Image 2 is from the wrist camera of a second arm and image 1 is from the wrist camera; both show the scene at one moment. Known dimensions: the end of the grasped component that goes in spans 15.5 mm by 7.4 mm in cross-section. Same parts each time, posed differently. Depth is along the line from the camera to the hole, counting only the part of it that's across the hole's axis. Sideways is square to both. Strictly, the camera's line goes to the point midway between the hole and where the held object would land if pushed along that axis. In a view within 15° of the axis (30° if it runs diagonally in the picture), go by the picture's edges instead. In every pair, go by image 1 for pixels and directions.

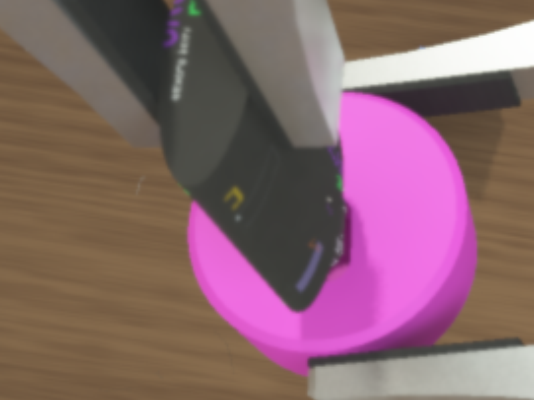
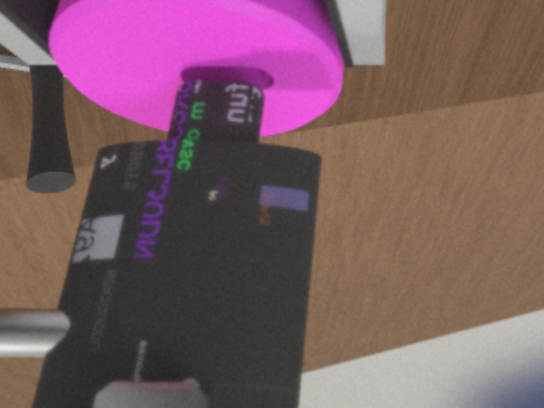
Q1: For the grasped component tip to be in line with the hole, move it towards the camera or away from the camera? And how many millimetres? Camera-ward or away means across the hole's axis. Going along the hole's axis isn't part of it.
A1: Towards, 0.5 mm

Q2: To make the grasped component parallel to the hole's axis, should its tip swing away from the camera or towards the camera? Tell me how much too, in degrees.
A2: 0°

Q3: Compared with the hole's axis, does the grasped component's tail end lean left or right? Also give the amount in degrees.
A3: 0°

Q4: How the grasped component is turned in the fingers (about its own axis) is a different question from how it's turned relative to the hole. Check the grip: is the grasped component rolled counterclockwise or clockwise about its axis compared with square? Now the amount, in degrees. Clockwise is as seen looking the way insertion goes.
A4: 0°

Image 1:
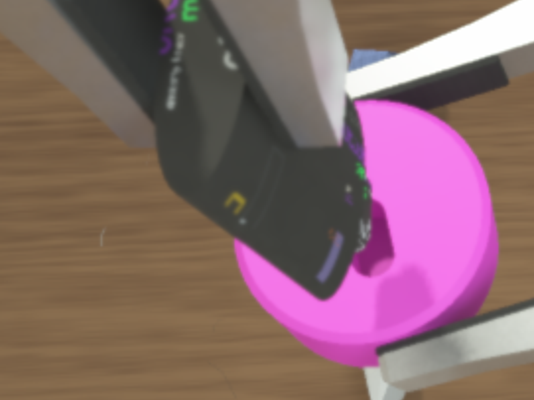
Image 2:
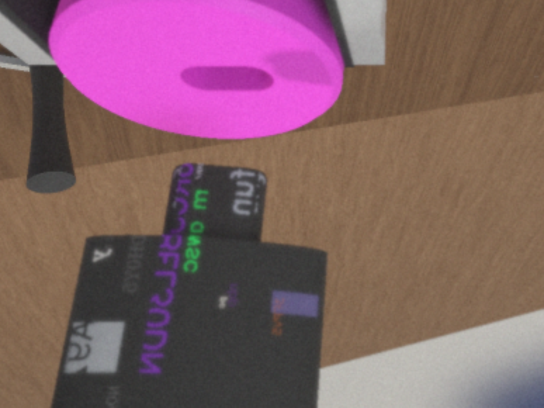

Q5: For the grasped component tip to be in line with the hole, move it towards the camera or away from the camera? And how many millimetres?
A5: Away, 1.6 mm

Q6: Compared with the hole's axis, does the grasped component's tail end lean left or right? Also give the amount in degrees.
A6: Left, 5°

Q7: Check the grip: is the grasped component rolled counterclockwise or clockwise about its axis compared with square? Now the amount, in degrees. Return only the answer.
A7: 0°

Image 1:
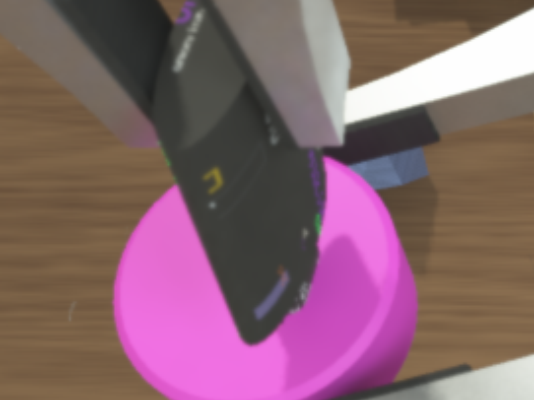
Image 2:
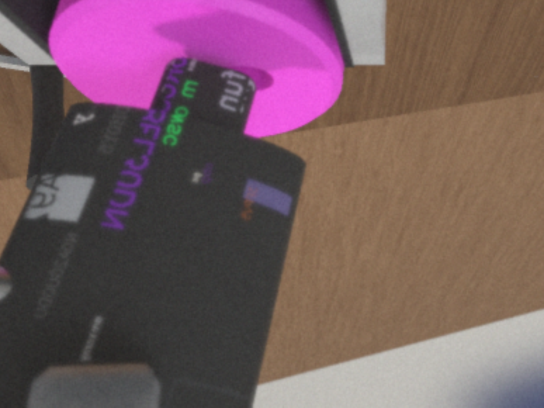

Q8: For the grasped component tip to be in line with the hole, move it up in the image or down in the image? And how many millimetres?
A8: Down, 1.9 mm

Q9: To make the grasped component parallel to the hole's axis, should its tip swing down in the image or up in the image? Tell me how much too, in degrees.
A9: Up, 6°

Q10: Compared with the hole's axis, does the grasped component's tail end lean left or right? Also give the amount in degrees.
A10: Right, 5°

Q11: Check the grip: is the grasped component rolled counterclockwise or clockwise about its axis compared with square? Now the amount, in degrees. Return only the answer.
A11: Clockwise, 7°

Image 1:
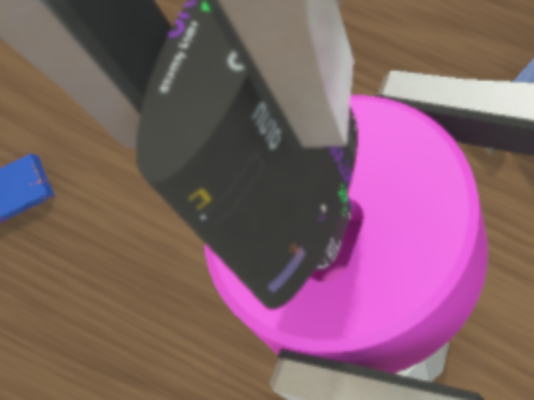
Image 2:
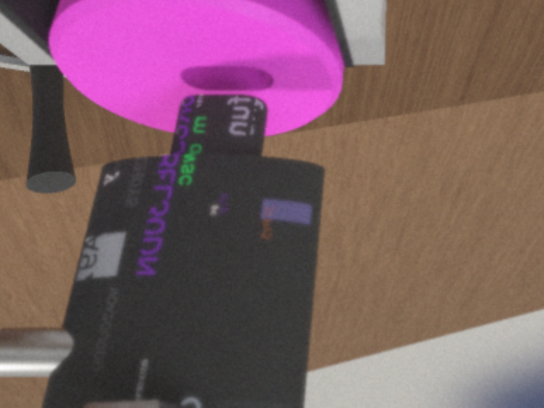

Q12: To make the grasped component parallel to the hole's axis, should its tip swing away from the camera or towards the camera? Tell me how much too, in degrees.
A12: 0°

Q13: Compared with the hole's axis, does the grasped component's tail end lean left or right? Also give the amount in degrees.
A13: 0°

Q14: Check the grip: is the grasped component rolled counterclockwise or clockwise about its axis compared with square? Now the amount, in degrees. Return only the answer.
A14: Clockwise, 15°

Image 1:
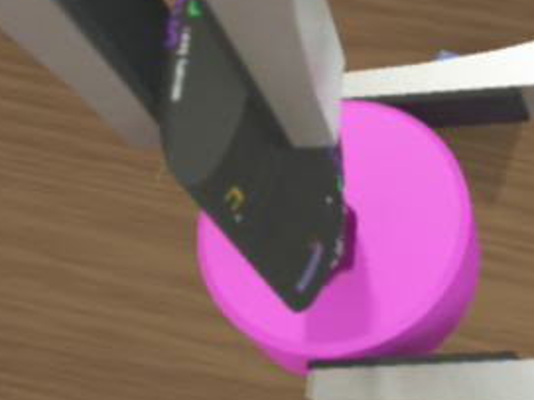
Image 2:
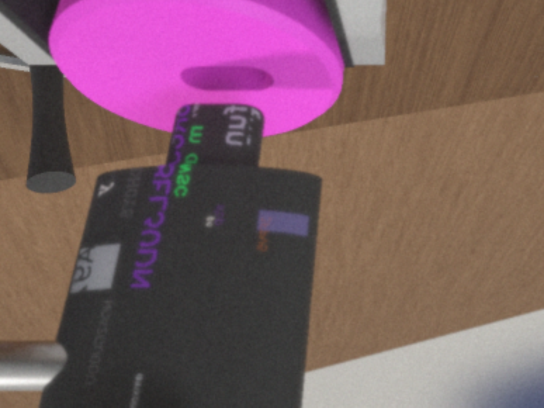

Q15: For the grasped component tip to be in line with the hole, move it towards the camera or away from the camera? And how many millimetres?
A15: 0.0 mm

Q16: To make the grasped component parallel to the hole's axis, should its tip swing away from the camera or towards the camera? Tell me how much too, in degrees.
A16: 0°

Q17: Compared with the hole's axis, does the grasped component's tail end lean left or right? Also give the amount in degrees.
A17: 0°

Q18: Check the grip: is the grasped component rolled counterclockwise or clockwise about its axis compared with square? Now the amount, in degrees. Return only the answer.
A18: 0°

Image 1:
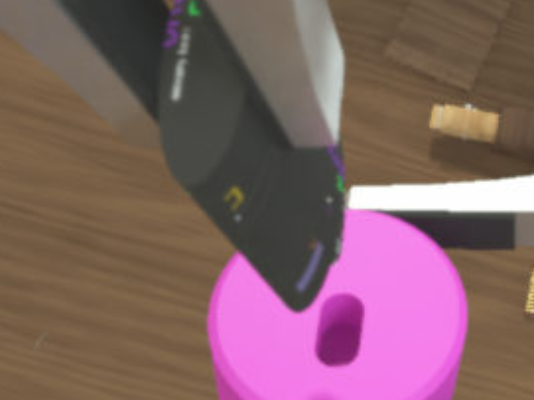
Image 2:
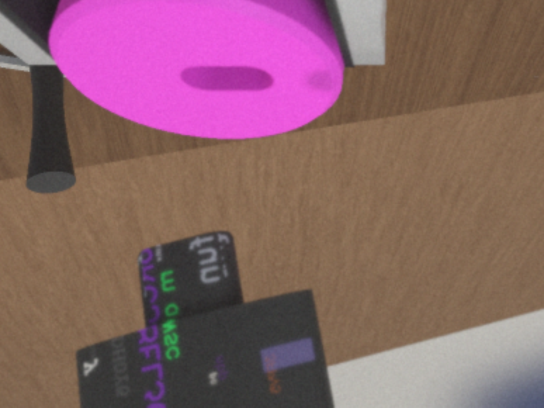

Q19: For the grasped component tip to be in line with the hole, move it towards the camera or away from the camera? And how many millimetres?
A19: Towards, 3.8 mm

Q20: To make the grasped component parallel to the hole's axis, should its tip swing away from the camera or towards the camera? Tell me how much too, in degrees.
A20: Towards, 14°

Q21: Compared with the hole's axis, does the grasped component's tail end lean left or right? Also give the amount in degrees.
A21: Left, 12°

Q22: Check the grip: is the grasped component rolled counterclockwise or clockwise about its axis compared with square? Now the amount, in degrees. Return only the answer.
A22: 0°
